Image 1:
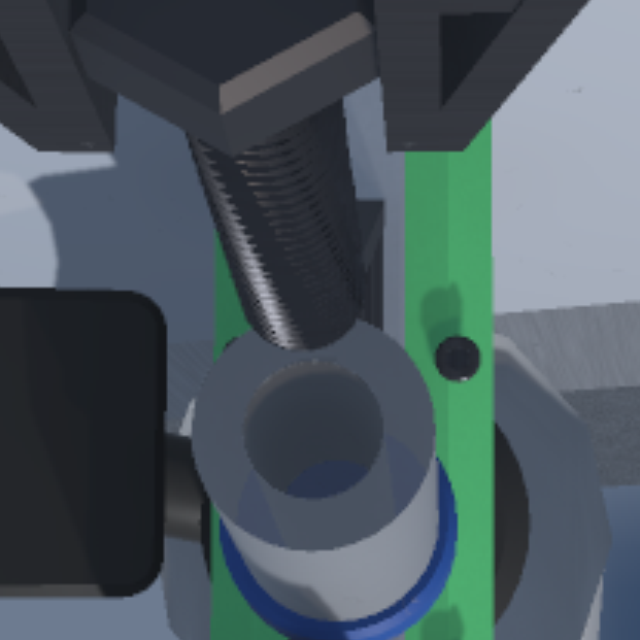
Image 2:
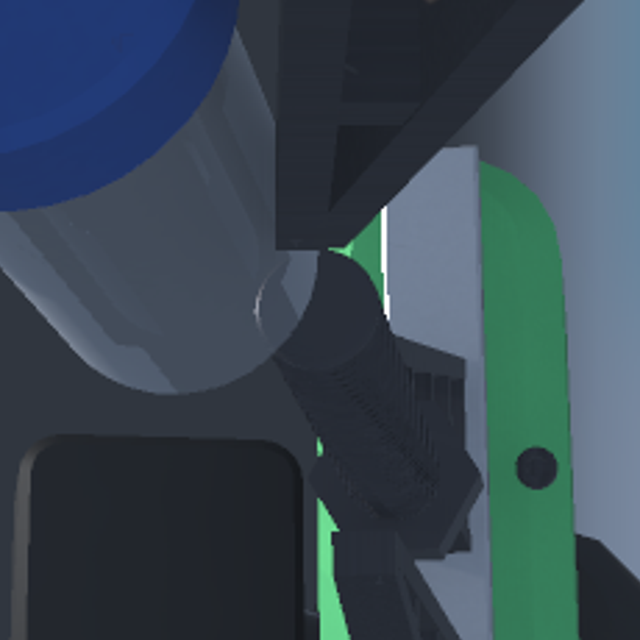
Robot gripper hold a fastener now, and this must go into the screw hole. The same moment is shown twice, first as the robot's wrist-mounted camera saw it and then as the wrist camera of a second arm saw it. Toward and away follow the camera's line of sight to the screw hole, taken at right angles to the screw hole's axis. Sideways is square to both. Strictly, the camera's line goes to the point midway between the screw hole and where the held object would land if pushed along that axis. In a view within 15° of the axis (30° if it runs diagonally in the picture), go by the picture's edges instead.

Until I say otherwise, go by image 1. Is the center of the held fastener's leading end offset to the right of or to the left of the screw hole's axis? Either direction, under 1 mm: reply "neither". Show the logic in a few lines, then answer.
Tip at [303, 292], screw hole at [313, 429]
Gap along the axis ≈ 10.3 mm
Pushed straight in, it lands at [312, 332]
Its miss has a component of 1.4 px left
Scale that way ≈ 15.17 px/mm
Offset = 1.4 / 15.17 = 0.1 mm
=> neither
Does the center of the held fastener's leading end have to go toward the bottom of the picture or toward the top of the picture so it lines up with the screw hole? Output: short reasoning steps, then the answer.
Tip at [303, 292], screw hole at [313, 429]
Gap along the axis ≈ 10.3 mm
Pushed straight in, it lands at [312, 332]
Its miss has a component of 97.1 px toward the top of the picture
Scale that way ≈ 14.84 px/mm
Offset = 97.1 / 14.84 = 6.5 mm
=> down
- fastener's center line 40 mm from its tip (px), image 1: [253, 72]
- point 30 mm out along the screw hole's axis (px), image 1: [282, 316]
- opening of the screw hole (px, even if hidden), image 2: [179, 259]
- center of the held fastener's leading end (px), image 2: [316, 306]
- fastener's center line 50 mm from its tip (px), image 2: [394, 477]
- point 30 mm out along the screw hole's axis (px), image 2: [260, 388]
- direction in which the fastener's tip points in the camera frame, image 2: [-0.16, -0.27, -0.95]
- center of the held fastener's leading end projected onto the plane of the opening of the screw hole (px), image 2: [292, 255]
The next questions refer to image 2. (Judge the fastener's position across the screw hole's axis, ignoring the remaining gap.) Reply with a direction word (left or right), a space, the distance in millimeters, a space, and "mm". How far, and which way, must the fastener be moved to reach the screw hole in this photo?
left 5.8 mm
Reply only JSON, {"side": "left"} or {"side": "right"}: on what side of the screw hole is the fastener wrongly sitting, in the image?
{"side": "right"}
